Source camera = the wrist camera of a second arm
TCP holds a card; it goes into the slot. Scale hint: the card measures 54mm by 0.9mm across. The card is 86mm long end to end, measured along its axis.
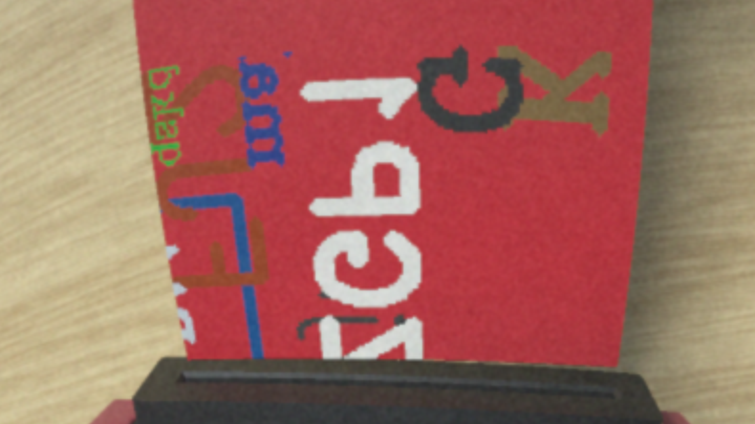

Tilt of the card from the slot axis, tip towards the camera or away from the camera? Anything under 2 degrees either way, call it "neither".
neither
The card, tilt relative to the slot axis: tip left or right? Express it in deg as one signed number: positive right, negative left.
3
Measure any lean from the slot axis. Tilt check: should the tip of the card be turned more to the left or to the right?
left
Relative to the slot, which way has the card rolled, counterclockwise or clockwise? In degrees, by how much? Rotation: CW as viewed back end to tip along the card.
3 degrees clockwise
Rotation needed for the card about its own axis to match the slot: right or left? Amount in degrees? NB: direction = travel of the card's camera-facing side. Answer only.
3 degrees right
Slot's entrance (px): (396, 381)
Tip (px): (395, 358)
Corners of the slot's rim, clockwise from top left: (186, 373), (611, 389), (614, 397), (182, 380)
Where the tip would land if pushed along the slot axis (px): (395, 379)
